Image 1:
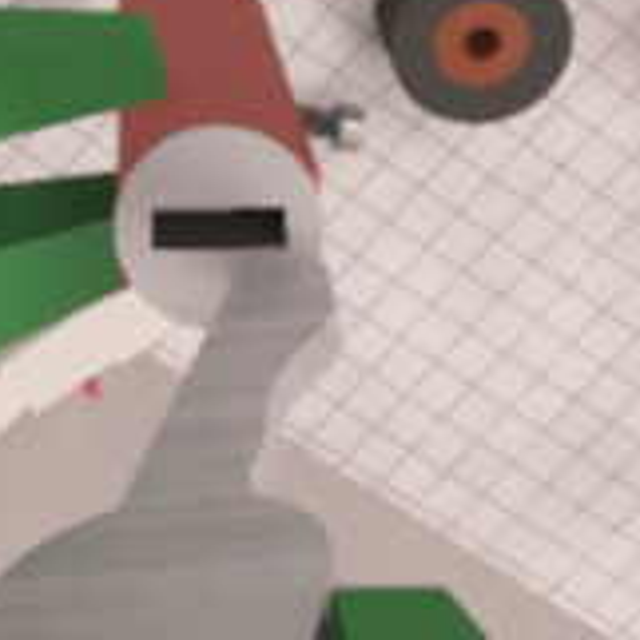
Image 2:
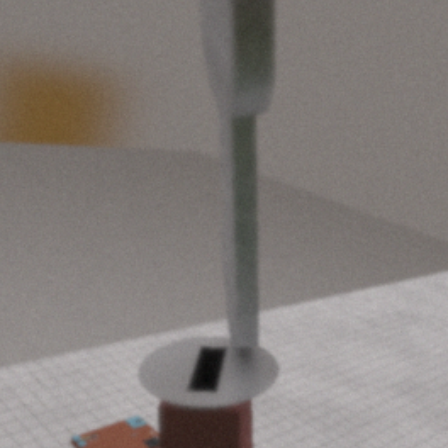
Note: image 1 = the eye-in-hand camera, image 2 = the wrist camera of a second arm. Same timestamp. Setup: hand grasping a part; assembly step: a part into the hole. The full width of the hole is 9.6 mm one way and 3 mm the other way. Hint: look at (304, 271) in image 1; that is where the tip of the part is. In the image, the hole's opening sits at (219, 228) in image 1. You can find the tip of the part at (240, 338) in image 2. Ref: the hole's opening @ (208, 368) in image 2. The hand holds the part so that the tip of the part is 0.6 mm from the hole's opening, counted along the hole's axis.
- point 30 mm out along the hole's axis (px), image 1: (257, 473)
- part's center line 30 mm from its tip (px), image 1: (193, 536)
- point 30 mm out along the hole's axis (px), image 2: (198, 85)
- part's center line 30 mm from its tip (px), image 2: (233, 95)
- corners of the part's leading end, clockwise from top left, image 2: (228, 331), (248, 328), (253, 345), (233, 348)
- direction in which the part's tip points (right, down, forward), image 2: [0.05, 0.90, 0.42]
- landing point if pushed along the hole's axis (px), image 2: (240, 343)
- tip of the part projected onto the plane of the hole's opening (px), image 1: (303, 268)
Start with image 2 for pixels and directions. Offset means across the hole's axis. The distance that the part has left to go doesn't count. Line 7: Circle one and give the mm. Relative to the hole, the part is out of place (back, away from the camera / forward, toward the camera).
Back, away from the camera, 6 mm
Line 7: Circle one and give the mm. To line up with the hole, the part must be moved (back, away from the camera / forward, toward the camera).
Forward, toward the camera, 6 mm
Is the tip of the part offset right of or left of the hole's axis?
right
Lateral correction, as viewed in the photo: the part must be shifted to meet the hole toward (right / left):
Left
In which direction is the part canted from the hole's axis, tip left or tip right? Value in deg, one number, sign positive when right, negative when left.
0
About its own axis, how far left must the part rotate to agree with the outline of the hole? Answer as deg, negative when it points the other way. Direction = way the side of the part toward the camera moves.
16
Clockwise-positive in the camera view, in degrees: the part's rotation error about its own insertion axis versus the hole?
-16°
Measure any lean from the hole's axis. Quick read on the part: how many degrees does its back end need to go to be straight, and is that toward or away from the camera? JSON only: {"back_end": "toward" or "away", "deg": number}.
{"back_end": "away", "deg": 18}
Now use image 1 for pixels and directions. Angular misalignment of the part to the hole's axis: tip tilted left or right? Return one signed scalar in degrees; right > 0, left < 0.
18
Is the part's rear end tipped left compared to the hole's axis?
yes
